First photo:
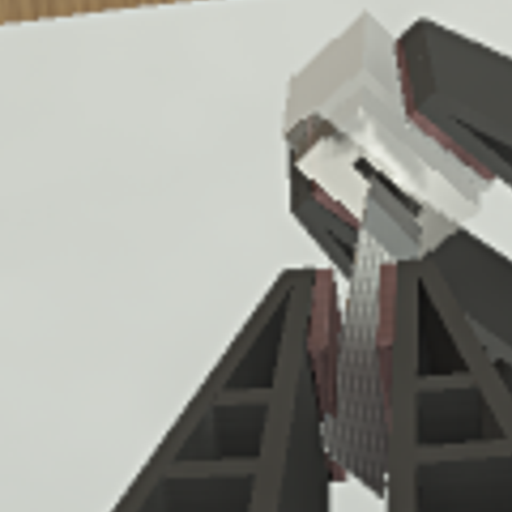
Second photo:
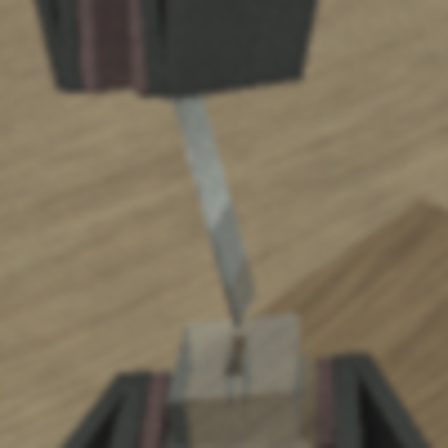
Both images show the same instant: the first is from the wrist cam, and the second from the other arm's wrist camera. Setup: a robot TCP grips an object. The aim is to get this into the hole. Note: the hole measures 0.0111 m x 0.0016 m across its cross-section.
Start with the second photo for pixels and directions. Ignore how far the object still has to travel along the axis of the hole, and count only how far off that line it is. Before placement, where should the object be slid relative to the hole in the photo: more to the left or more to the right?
It should be slid more to the left.
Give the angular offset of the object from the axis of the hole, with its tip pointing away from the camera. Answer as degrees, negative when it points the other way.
-1
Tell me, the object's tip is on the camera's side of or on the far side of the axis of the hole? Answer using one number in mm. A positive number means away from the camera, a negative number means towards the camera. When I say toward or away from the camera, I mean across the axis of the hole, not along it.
0
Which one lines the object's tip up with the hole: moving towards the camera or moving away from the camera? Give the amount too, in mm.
0 mm
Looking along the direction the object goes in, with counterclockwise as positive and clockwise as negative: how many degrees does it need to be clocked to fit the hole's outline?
7°
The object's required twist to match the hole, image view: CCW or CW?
CCW
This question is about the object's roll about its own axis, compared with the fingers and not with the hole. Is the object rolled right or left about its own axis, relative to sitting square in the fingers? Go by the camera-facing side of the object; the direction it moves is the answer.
Right
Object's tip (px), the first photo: [396, 202]
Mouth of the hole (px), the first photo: [388, 187]
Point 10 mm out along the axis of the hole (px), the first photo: [387, 232]
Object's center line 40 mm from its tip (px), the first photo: [356, 441]
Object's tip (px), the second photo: [245, 308]
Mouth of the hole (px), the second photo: [236, 354]
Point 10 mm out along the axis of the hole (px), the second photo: [225, 261]
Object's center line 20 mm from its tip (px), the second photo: [194, 119]
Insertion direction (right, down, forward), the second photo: [0.10, 0.96, 0.25]
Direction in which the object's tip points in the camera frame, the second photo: [0.24, 0.94, 0.24]
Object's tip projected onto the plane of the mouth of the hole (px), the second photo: [250, 353]
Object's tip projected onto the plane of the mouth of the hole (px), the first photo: [396, 181]
